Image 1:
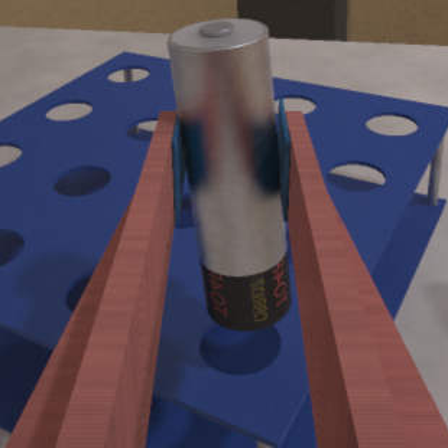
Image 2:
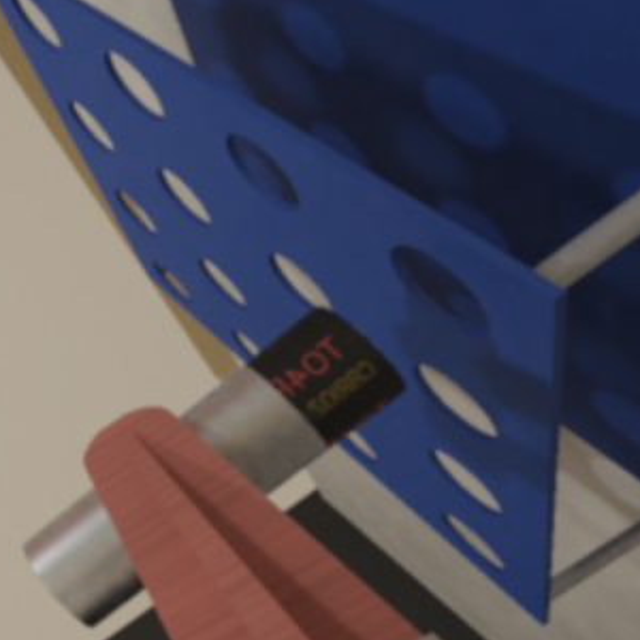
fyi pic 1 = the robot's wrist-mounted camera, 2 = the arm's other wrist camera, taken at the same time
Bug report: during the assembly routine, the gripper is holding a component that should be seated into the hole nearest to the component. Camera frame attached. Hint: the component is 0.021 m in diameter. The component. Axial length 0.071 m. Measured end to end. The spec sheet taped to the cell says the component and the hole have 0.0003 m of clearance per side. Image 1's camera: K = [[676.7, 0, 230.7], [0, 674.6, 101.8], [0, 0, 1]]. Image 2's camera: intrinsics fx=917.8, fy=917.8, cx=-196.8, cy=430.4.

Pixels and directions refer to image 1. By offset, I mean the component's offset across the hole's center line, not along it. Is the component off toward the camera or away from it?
toward
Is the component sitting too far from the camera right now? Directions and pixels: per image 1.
No
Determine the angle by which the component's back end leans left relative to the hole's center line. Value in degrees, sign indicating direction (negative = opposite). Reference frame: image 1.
+4
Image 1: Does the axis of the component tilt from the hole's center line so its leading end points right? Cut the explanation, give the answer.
Yes
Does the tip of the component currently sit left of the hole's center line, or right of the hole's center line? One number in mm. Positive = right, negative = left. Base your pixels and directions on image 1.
+3
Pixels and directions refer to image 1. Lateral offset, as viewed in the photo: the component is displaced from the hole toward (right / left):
Right
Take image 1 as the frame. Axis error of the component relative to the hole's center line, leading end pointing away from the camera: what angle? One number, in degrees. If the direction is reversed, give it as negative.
-3
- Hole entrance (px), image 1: (239, 342)
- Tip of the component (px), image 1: (249, 302)
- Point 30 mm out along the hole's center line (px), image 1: (235, 250)
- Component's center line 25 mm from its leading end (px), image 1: (238, 216)
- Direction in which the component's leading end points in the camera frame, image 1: [0.10, 0.92, 0.39]
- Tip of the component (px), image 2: (360, 347)
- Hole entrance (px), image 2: (437, 291)
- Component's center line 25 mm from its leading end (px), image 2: (244, 438)
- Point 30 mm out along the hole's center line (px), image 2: (294, 398)
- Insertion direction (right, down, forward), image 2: [0.74, -0.63, -0.22]
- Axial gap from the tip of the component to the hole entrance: 17 mm
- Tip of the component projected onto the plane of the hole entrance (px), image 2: (444, 284)
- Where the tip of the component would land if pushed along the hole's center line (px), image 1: (251, 352)
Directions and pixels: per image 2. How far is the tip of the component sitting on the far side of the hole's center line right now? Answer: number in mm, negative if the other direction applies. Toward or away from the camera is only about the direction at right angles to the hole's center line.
-5
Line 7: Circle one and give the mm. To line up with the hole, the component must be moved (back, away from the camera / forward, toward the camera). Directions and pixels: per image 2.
Back, away from the camera, 5 mm
